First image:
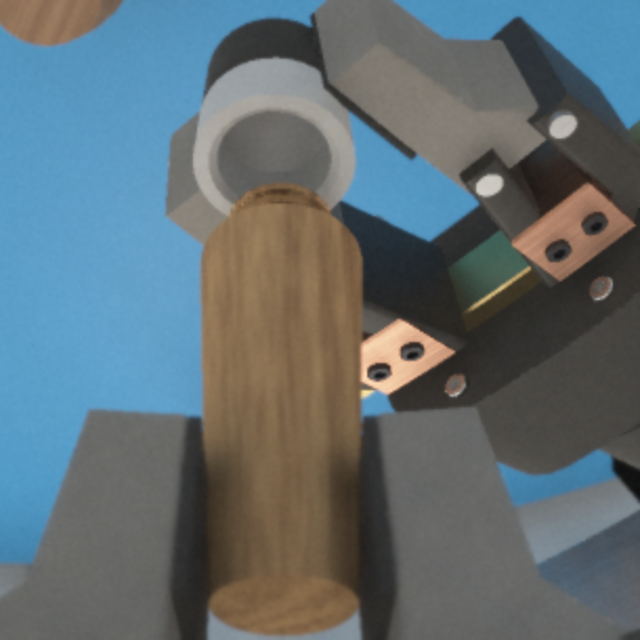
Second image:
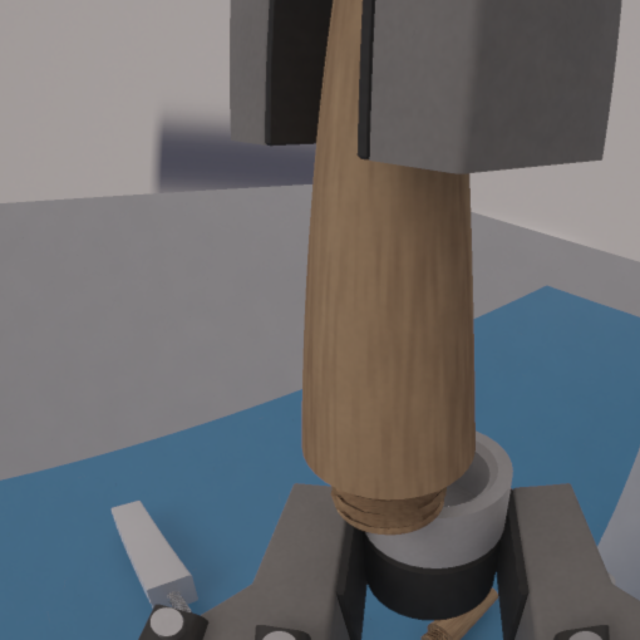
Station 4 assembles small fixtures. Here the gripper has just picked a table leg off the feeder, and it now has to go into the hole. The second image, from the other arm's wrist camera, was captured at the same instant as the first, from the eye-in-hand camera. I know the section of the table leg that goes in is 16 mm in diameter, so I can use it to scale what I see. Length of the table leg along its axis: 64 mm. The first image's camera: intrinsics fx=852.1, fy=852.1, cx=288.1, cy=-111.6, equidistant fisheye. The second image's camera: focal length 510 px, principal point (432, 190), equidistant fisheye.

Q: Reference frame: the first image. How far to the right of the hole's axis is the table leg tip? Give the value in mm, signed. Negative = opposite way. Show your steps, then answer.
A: Tip at (281, 222), hole at (274, 164)
Gap along the axis ≈ 0.1 mm
Pushed straight in, it lands at (281, 222)
Its miss has a component of 7.0 px to the right
Scale that way ≈ 6.86 px/mm
Offset = 7.0 / 6.86 = 1.0 mm
=> 1.0
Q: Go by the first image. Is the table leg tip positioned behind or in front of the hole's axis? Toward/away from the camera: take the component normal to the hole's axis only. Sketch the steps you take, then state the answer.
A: The first image: tip at (281, 222), hole at (274, 164)
The second image: tip at (388, 498), hole at (436, 465)
Let g be the gap along the axis, d the offset away from the first image's camera, and s the offset to the right in the first image
s ≈ 1.0 mm
In the first image it looks 8.9 mm out along the axis: 0.54 g + 0.84 d - 0.01 s = 8.9
In the second image it looks -5.3 mm out along the axis: 0.77 g - 0.47 d - 0.43 s = -5.3
Solving: g = 0.1 mm, d = 10.5 mm
=> Behind
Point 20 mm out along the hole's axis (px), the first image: (273, 250)
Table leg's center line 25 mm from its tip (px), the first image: (281, 338)
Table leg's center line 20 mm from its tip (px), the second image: (388, 380)
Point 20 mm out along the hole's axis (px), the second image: (442, 353)
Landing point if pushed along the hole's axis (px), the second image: (389, 499)
